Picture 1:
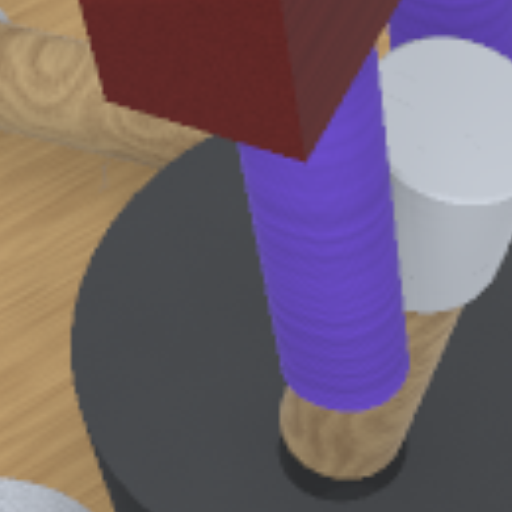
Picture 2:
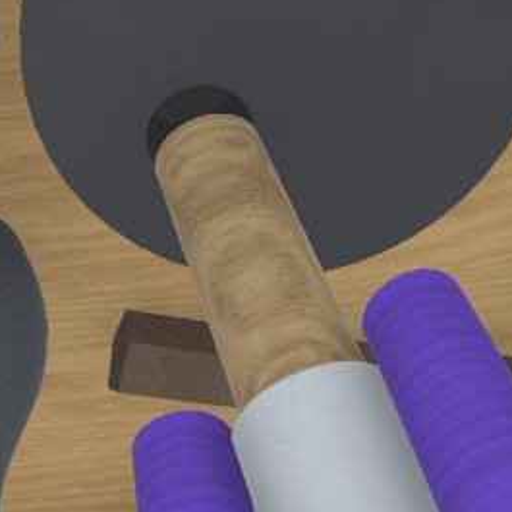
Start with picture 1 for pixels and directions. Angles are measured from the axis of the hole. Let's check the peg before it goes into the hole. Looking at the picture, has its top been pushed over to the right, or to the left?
Right
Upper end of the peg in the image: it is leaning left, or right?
right
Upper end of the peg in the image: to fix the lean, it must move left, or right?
left
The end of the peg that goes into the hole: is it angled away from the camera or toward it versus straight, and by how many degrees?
Away from the camera, 10°
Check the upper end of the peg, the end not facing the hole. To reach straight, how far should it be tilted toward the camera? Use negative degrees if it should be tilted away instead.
-10°
